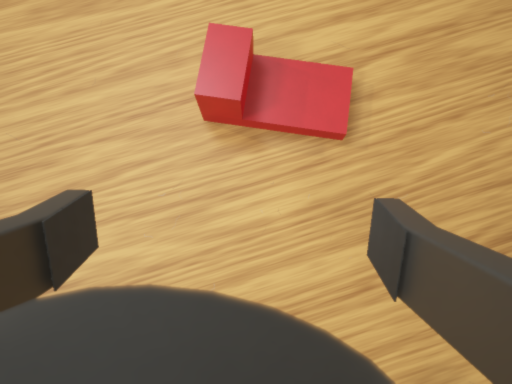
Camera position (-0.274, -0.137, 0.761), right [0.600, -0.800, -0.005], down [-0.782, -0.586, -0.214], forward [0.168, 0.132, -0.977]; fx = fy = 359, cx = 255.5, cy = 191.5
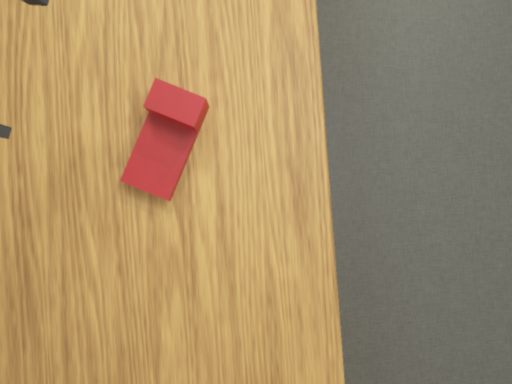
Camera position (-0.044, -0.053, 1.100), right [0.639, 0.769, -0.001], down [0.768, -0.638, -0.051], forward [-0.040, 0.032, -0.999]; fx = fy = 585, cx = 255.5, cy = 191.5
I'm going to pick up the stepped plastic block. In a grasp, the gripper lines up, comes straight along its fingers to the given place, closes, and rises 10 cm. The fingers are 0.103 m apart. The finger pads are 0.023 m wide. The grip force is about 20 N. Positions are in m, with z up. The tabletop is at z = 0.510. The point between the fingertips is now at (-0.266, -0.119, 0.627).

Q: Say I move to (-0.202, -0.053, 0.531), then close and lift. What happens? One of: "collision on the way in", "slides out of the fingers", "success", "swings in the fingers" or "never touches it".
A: success

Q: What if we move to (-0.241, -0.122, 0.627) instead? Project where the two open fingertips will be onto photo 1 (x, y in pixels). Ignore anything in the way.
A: (143, 172) and (410, 179)

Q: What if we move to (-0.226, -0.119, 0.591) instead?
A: (181, 165) and (391, 171)

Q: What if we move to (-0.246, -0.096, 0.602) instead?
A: (111, 162) and (334, 168)

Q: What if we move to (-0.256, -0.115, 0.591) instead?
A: (135, 207) and (351, 214)
